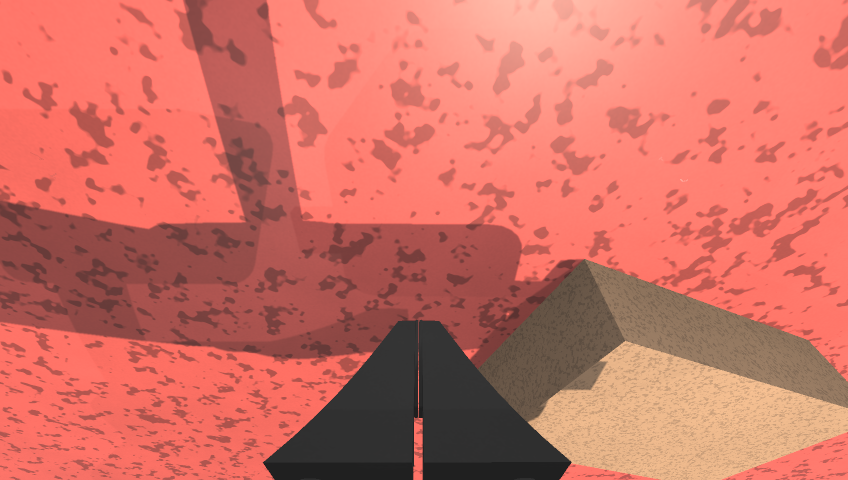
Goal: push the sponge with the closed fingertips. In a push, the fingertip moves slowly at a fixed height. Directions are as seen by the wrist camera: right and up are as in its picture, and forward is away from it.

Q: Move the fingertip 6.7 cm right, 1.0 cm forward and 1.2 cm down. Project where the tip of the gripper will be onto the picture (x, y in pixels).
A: (626, 355)

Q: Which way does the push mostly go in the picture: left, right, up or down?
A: right

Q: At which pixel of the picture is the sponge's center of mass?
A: (652, 391)

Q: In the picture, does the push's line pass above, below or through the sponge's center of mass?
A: Above it

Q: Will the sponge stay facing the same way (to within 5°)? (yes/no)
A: no
